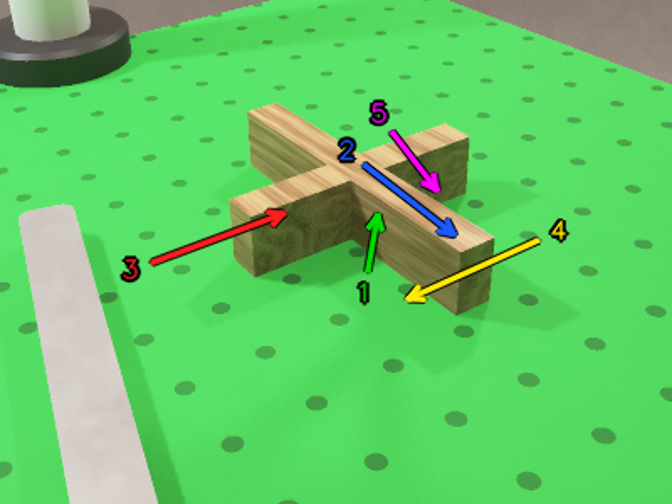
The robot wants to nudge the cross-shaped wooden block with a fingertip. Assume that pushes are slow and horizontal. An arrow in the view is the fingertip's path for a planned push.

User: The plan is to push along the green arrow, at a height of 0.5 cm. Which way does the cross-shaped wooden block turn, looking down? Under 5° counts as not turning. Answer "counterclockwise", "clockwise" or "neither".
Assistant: counterclockwise
